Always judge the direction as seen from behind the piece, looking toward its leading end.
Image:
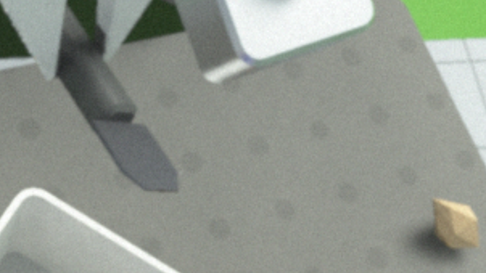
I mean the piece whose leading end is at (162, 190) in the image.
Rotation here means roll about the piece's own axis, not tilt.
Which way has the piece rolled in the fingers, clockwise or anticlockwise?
Anticlockwise
